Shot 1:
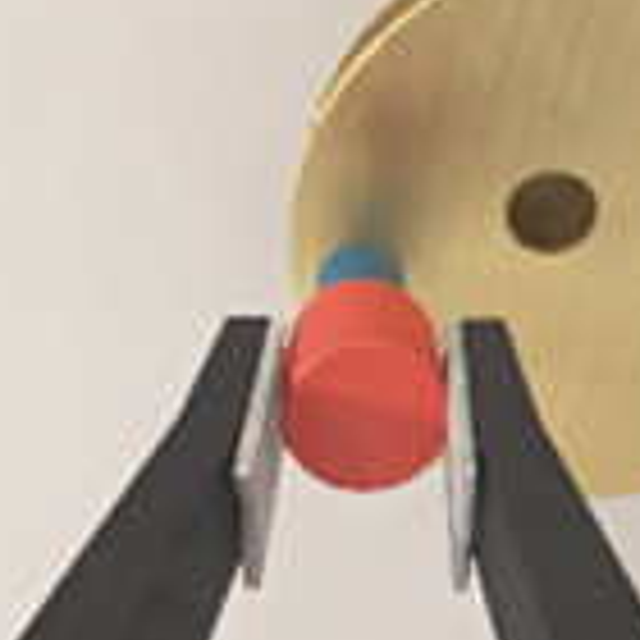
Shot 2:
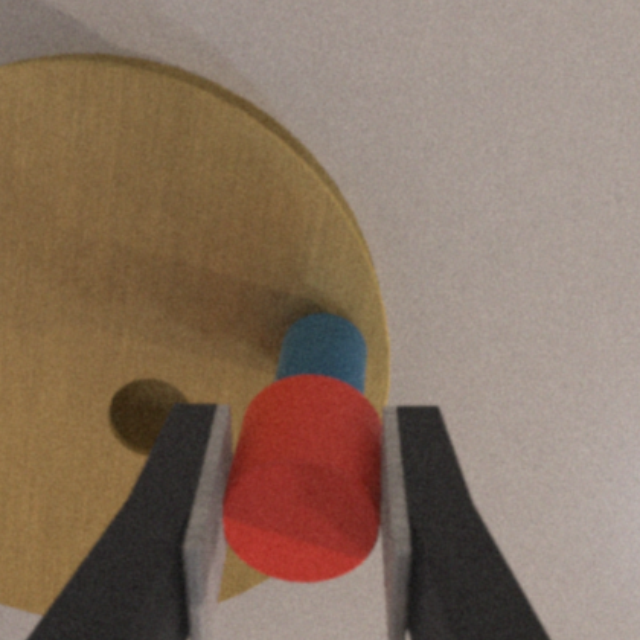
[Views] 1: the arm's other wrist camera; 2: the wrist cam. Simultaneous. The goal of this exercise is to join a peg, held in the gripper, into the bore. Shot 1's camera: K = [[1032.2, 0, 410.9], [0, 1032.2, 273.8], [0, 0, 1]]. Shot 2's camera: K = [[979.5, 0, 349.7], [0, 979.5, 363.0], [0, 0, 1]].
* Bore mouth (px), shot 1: (551, 214)
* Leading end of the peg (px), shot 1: (359, 284)
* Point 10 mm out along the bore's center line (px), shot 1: (557, 243)
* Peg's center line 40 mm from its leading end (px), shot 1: (365, 395)
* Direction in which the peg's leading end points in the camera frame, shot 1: [-0.06, -0.36, 0.93]
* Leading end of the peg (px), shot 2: (324, 351)
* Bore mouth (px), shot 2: (150, 417)
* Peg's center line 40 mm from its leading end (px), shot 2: (304, 493)
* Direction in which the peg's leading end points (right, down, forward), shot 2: [0.05, -0.51, 0.86]
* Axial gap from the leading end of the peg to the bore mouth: 1 mm
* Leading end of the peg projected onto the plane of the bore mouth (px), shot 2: (324, 348)
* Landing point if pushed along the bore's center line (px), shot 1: (360, 279)
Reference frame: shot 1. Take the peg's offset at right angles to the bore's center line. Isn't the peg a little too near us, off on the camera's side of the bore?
No
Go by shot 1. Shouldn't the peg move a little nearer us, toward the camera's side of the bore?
Yes
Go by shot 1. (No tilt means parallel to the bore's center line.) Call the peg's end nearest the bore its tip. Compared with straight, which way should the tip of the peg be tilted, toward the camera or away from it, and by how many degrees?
Toward the camera, 9.2°
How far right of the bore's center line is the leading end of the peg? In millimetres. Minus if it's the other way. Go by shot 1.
-32
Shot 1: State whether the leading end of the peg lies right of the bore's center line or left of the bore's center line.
Left
